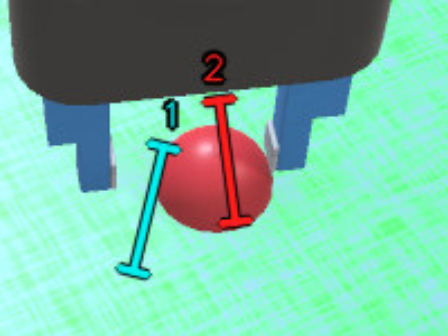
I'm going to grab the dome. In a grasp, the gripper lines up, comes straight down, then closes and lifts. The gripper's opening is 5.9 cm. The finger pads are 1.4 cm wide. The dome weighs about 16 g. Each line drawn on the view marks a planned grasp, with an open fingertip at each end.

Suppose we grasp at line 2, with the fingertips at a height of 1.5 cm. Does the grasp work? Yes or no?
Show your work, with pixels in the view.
Open fingertips: [219, 100] and [235, 222]
Way in: clear.
The fingers overlap it by 0.8 cm from their tips.
They meet a corner or a slope.
That's too steep for friction to hold.
Answer: No
